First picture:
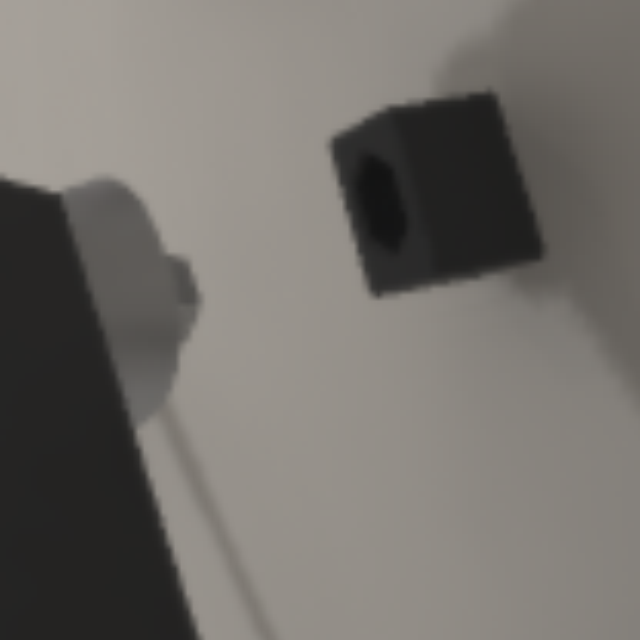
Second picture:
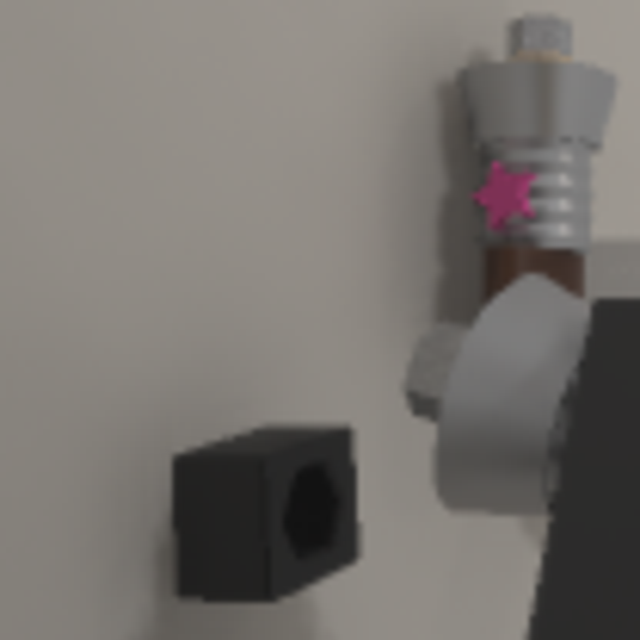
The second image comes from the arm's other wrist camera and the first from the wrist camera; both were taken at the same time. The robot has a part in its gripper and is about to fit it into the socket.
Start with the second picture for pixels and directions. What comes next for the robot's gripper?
Swing the part's rear end 16° up in the image and 7° towards the camera, pivoting on its tip. Turn it 15° clockwise, as seen from its rear end. Shift the part 0.0139 m down in the image and 0.0067 m away from the camera. Then slide it straight in.
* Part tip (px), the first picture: (174, 297)
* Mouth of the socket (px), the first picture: (377, 204)
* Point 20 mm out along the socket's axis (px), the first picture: (186, 237)
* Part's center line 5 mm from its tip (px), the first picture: (134, 300)
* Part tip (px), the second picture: (426, 366)
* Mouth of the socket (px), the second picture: (314, 510)
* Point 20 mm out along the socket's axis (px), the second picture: (481, 513)
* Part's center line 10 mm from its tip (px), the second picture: (515, 395)
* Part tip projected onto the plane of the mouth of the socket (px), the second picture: (284, 370)
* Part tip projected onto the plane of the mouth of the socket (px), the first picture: (326, 269)

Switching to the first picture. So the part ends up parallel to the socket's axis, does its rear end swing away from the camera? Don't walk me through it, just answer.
Yes

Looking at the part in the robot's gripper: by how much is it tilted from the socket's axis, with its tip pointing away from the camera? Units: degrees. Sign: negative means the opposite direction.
17
